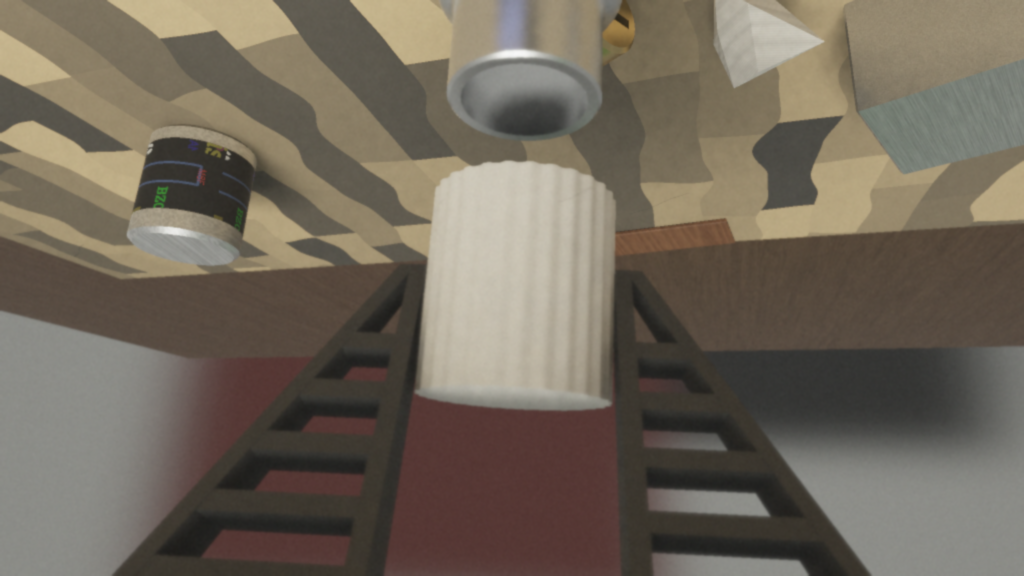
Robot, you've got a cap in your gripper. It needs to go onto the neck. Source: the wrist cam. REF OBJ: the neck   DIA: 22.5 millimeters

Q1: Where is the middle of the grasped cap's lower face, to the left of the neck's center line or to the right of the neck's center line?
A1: Right
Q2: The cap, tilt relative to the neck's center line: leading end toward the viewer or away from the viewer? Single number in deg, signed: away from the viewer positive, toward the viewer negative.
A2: -1
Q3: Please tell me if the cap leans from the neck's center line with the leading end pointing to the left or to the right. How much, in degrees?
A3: Right, 1°
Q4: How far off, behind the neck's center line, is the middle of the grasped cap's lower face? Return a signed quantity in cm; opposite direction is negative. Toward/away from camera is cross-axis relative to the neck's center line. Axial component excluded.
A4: +1.18
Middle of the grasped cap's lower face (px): [524, 202]
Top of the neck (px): [524, 103]
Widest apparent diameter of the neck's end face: 149 px
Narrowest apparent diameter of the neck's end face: 84 px
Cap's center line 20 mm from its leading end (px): [517, 326]
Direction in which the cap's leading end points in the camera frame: [0.06, -0.96, 0.29]
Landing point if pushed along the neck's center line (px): [527, 144]
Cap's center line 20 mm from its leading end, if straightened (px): [519, 326]
